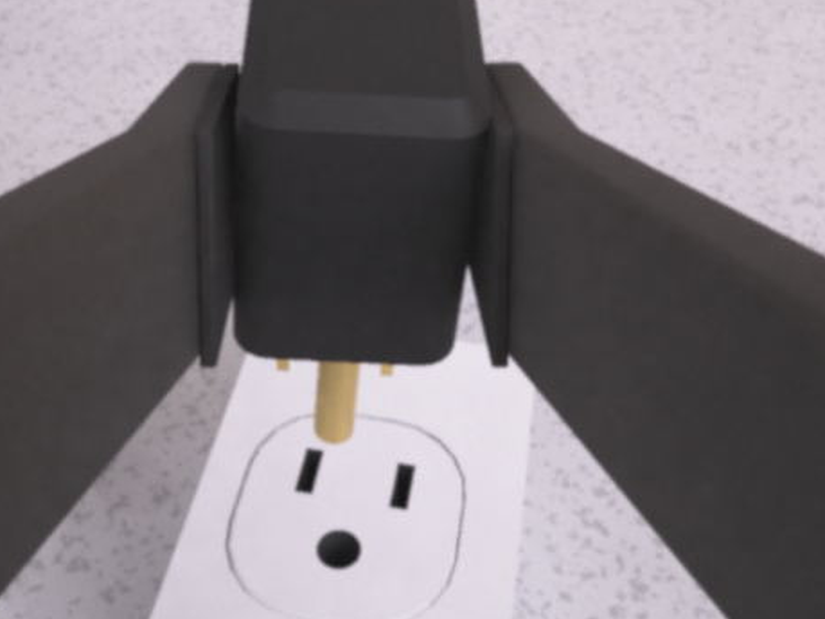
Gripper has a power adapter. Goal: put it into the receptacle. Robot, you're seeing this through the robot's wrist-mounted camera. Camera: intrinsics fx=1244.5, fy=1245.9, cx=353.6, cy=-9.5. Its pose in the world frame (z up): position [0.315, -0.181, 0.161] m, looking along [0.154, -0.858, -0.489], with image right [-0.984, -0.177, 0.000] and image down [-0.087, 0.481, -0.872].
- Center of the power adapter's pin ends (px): (334, 388)
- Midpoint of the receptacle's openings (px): (348, 510)
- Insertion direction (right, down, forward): [0.00, 0.87, 0.49]
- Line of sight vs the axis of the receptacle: 38°
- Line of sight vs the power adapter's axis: 39°

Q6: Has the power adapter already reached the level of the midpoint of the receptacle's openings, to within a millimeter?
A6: No
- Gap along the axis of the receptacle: 22 mm
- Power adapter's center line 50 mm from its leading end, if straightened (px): (330, 36)

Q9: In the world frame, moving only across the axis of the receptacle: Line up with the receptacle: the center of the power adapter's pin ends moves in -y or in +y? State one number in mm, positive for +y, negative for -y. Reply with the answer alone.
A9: -1

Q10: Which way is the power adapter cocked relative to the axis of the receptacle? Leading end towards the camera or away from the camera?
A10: Away

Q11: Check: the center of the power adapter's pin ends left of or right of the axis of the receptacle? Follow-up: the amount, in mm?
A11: Left, 2 mm

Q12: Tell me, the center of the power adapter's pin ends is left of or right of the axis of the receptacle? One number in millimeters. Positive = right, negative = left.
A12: -2

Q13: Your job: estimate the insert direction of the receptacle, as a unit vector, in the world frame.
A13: [0.00, 0.00, -1.00]

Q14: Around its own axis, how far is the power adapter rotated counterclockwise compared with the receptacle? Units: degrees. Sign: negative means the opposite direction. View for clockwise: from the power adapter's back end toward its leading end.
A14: 11

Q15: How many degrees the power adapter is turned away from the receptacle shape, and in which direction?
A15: 11° counterclockwise

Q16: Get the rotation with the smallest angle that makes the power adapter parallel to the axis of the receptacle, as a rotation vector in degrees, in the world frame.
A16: [4, 5, 0]

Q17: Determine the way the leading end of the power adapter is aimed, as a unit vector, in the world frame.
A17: [0.08, -0.06, -0.99]

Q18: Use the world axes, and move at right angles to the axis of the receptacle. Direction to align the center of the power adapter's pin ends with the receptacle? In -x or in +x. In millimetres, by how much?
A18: -x, 2 mm
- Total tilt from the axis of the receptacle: 6°
